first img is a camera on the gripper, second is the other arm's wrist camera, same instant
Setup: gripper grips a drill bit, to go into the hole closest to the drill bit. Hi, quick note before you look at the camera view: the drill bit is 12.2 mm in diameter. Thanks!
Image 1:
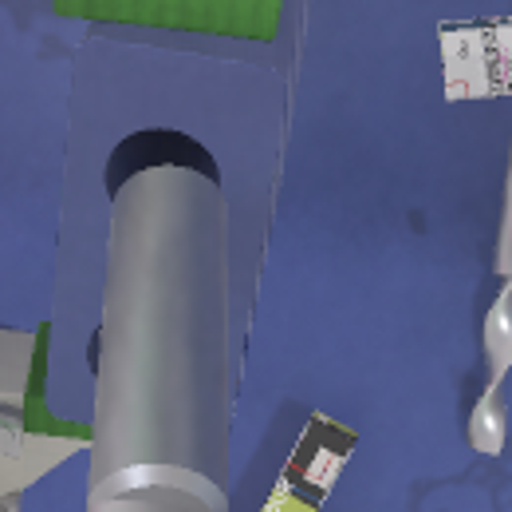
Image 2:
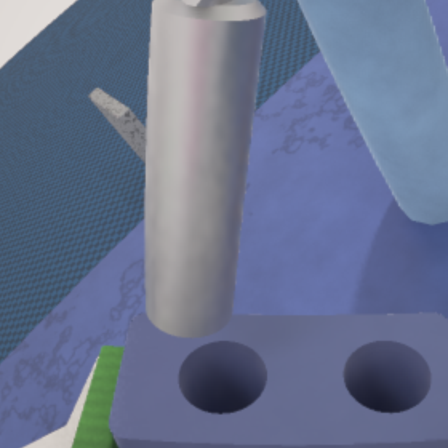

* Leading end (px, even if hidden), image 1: [169, 205]
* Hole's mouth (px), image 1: [162, 181]
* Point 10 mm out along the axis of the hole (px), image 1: [147, 224]
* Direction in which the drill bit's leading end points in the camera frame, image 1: [0.02, -0.68, 0.73]
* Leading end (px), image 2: [188, 313]
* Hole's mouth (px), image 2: [222, 376]
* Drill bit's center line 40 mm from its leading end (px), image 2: [207, 31]
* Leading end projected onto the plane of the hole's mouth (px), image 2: [198, 362]
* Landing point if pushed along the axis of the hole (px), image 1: [186, 154]

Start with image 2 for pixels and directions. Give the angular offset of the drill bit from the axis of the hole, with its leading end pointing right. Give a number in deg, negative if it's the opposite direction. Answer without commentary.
-9

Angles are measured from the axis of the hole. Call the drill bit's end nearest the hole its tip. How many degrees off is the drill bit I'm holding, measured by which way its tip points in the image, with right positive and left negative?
-9°

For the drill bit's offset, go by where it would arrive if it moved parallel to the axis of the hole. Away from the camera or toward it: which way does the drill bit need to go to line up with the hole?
toward

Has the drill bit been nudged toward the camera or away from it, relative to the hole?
Away from it

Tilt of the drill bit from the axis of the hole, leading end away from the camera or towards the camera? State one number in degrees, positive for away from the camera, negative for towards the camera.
-7

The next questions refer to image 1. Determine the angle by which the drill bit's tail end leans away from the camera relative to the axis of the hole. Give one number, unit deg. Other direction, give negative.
6

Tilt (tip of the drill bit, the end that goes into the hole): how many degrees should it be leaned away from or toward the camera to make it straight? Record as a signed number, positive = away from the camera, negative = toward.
6°

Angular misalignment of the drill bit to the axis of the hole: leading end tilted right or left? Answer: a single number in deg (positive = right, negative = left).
-10

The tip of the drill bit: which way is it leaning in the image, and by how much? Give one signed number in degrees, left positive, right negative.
10°
